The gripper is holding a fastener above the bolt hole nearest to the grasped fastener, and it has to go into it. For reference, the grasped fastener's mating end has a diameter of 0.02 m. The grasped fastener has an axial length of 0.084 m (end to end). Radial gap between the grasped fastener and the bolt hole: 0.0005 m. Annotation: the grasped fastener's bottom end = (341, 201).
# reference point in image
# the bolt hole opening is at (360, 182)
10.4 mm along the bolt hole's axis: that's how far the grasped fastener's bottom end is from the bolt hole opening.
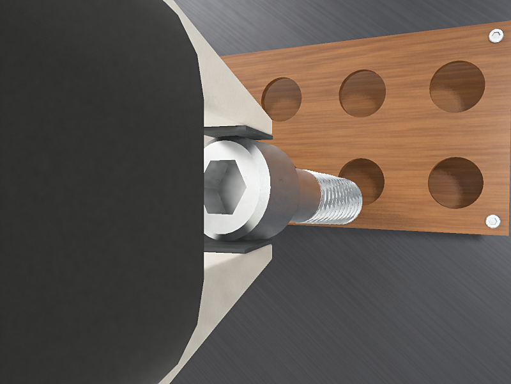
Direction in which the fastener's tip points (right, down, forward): [0.56, 0.07, 0.83]
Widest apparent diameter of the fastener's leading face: 42 px
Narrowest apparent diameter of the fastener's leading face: 39 px
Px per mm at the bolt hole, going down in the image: 2.3
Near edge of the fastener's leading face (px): (362, 201)
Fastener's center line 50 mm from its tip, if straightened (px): (297, 204)
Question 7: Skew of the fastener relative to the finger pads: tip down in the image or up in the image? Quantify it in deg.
Down, 3.9°
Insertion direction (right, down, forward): [0.45, 0.00, 0.89]
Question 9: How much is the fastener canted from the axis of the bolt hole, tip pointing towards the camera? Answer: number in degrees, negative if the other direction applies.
6.8
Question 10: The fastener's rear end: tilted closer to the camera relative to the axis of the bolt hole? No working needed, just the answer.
No
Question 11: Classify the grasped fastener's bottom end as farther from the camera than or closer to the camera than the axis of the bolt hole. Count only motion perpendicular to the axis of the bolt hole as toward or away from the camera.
Farther
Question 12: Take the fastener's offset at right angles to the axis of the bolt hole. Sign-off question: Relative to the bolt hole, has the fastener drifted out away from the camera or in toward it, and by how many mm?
Out away from the camera, 5.3 mm
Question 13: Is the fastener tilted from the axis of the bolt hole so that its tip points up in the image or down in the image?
Down
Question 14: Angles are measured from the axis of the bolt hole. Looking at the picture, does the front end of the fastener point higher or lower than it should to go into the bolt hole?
lower
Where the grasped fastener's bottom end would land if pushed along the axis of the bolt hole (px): (348, 200)
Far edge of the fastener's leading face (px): (322, 201)
